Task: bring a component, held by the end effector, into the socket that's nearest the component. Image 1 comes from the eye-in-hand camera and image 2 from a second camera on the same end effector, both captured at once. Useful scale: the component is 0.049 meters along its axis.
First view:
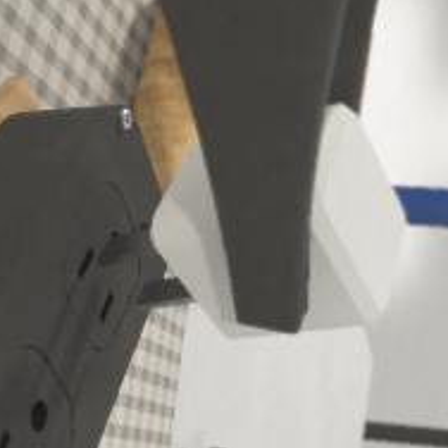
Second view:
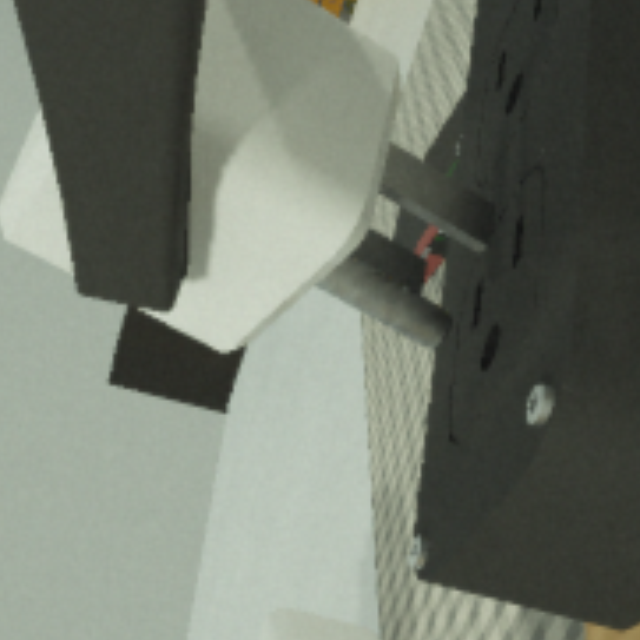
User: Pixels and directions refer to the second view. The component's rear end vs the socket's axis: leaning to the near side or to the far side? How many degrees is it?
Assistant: near side, 12°
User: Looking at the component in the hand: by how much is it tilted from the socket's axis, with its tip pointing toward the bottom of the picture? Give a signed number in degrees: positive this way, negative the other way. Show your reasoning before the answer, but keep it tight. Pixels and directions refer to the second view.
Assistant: Tip at (448, 292)
30 mm back along its center line: (226, 163)
If it were straight, that would be at (196, 225)
The difference has a component of 65.7 px toward the top of the picture
At about 9.26 px/mm, that's 65.7 / 9.26 = 7.1 mm
Its rear end leans asin(7.1 / 30) = 14° that way, so its tip points toward the bottom of the picture
Answer: 14
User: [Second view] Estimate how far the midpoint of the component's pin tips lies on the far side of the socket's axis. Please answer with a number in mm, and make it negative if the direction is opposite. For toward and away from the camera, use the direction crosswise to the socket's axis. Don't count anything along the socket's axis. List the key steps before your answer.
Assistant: The second view: tip at (448, 292), socket at (494, 307)
The first view: tip at (132, 255), socket at (105, 266)
Let g be the gap along the axis, d the offset away from the second view's camera, and s the offset downward in the second view
s ≈ -0.4 mm
In the second view it looks 5.4 mm out along the axis: 0.97 g + 0.25 d = 5.4
In the first view it looks -2.3 mm across the axis (down is positive): 0.99 d - 0.12 s = -2.3
Solving: g = 6.2 mm, d = -2.4 mm
Answer: -2.4
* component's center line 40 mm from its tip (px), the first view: (317, 220)
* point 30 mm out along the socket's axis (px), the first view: (251, 271)
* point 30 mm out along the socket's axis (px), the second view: (247, 242)
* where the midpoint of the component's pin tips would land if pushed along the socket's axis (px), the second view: (500, 305)
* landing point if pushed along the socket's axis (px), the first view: (104, 255)
